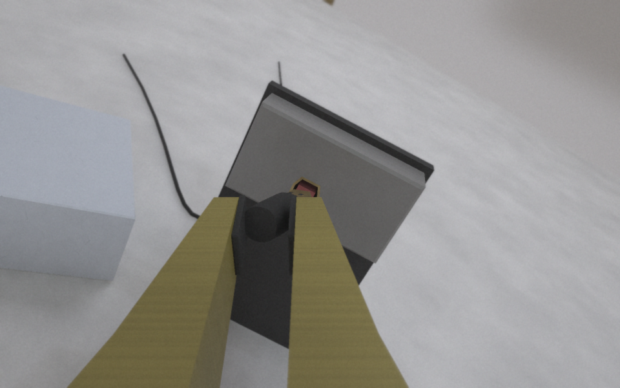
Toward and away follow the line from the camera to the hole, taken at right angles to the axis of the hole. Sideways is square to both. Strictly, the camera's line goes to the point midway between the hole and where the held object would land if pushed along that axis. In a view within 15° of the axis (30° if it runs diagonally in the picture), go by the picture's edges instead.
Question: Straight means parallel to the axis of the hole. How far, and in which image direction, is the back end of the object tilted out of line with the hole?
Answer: 15° to the left
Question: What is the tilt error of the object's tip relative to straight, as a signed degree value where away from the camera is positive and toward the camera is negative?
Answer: +6°
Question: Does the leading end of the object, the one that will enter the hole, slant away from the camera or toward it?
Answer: away
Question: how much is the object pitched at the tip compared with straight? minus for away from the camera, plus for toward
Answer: -6°
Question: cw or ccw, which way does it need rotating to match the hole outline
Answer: cw
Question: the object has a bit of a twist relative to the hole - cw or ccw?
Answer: ccw
